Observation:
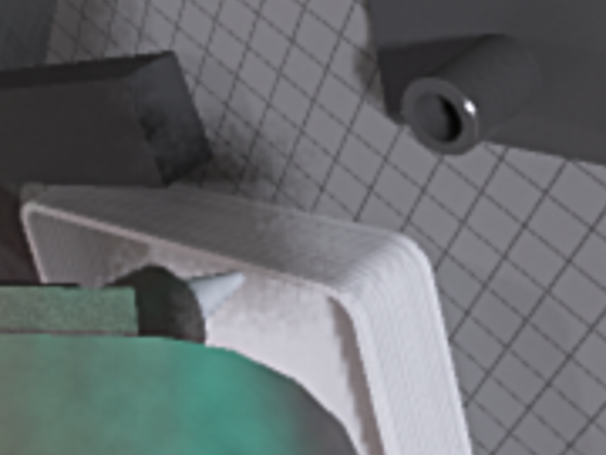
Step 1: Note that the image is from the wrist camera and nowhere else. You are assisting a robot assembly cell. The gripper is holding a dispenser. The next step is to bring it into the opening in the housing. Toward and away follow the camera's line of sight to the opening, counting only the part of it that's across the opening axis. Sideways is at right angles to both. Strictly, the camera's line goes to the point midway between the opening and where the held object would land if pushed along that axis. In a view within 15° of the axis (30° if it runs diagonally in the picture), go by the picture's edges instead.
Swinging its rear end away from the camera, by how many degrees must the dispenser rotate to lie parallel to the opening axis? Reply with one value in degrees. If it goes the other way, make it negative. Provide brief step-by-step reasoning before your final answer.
If it were straight, the dispenser would be seen about 56° from end-on
It's seen about 48° from end-on
Its rear end leans 56 - 48 = 8° toward the camera, so its leading end points away from the camera
So: 8

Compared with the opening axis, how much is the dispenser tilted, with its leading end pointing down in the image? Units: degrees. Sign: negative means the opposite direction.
6

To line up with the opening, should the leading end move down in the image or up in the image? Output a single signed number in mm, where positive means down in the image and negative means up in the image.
-2.1

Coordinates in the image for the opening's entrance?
(437, 118)

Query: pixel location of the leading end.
(238, 276)

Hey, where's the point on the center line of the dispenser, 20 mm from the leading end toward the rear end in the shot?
(150, 323)

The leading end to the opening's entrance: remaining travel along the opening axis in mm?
58.4 mm

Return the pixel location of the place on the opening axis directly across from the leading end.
(225, 269)

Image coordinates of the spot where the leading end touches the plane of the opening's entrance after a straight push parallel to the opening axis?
(450, 123)

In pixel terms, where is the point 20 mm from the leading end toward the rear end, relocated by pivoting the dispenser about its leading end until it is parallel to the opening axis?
(149, 341)
